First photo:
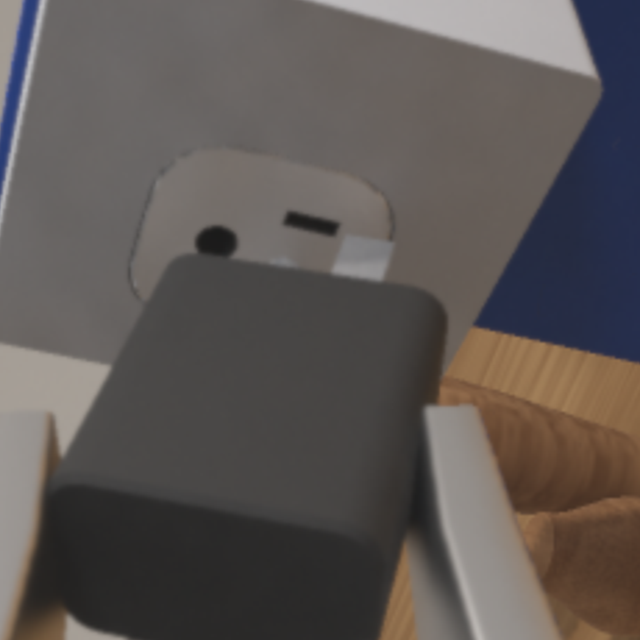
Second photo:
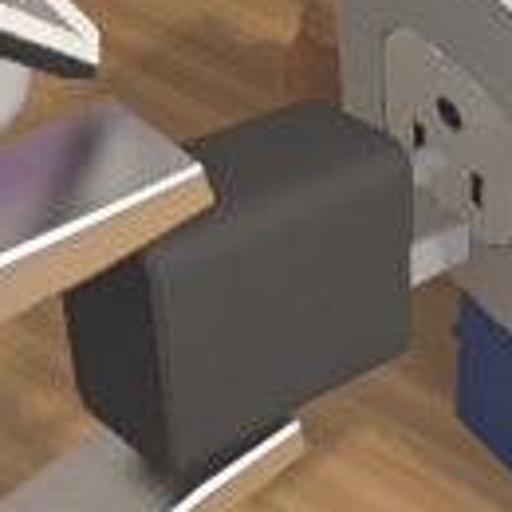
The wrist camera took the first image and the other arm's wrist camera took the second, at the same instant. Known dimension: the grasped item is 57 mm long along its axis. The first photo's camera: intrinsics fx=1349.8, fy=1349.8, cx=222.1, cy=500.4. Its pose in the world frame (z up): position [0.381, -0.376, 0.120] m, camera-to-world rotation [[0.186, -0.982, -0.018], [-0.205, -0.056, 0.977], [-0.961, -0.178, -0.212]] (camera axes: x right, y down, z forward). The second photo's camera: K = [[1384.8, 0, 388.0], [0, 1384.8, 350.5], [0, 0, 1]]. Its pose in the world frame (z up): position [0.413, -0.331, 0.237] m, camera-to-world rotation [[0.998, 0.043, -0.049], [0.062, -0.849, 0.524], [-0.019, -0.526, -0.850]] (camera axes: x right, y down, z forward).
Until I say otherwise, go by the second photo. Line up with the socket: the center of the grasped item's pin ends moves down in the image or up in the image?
up
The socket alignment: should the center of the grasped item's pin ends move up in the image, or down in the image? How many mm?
up, 5.2 mm
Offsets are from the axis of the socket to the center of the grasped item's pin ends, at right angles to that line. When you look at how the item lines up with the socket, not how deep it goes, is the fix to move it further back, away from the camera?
No
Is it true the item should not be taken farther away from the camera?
Yes
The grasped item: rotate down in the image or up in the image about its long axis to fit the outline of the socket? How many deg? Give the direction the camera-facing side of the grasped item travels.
down, 17.0°
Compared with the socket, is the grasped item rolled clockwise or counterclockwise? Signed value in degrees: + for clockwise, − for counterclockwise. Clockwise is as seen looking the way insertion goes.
-17.0
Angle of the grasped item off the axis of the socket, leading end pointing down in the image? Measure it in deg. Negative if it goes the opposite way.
8.5
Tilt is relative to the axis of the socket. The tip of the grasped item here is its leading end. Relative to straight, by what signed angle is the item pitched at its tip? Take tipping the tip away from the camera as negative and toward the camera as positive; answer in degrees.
-14.4°
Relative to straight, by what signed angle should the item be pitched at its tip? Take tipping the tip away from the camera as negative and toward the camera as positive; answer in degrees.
+14.4°
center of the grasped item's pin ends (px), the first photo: [328, 277]
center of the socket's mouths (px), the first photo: [259, 252]
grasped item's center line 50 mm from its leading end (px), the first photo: [228, 536]
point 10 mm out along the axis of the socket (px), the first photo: [261, 302]
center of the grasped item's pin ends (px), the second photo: [437, 192]
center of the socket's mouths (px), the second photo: [448, 141]
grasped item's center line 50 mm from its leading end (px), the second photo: [158, 315]
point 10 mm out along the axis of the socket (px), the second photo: [395, 177]
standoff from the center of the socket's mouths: 2.3 mm
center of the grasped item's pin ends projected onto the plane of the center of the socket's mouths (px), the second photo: [449, 184]
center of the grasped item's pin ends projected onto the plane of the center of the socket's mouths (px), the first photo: [327, 266]
